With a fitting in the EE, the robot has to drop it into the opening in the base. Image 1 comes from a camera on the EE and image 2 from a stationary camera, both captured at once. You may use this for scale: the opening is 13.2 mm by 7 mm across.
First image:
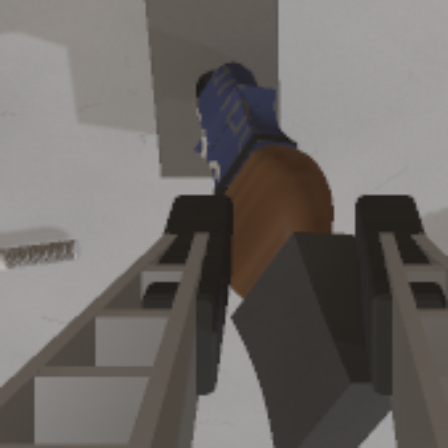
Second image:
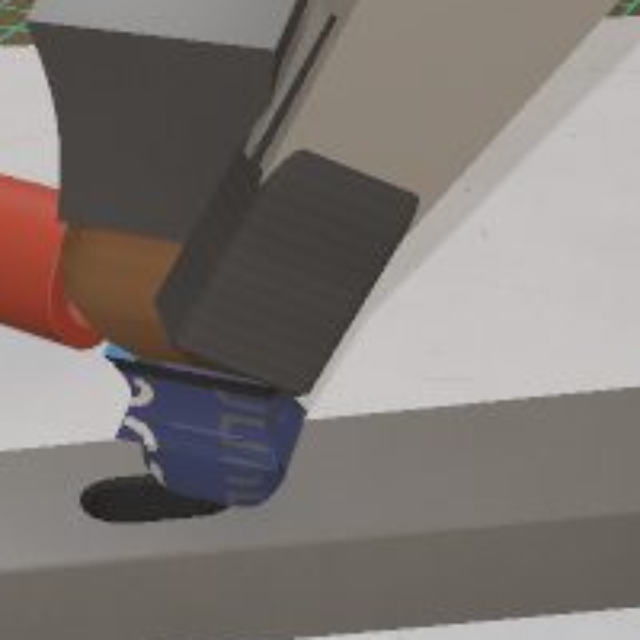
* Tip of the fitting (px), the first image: (221, 84)
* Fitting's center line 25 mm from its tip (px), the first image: (268, 211)
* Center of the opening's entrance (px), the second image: (158, 496)
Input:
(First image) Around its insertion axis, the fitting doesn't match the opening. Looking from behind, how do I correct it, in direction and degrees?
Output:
Counter-clockwise by 29°
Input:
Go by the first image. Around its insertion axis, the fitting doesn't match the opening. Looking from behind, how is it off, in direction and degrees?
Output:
Clockwise by 29°
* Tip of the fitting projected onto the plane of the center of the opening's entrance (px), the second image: (216, 493)
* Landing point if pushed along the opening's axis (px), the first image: (222, 77)
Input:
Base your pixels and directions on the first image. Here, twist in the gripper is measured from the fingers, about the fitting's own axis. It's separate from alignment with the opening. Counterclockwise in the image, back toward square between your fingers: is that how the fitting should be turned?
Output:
Yes
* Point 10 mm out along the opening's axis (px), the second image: (153, 401)
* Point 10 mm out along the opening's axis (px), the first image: (217, 145)
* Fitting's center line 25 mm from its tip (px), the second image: (197, 289)
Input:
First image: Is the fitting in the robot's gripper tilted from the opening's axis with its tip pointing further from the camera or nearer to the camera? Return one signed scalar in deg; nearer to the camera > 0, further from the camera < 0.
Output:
+4
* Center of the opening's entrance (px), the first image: (221, 100)
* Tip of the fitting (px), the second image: (216, 477)
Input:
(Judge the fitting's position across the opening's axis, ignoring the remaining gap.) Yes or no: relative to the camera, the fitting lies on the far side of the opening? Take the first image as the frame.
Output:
No
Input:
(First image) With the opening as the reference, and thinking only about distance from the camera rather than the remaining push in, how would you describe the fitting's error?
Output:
Closer to the camera than the target
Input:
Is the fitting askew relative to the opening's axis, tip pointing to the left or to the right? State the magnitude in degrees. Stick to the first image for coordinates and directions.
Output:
19° left
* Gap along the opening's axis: 1.6 mm
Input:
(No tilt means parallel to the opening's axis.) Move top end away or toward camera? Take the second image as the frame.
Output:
away
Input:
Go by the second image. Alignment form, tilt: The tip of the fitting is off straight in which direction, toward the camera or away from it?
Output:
The tip is off straight by 20° away from the camera.
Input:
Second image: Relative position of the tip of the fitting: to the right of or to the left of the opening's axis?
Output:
Right
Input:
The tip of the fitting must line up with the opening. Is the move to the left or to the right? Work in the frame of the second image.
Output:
Left
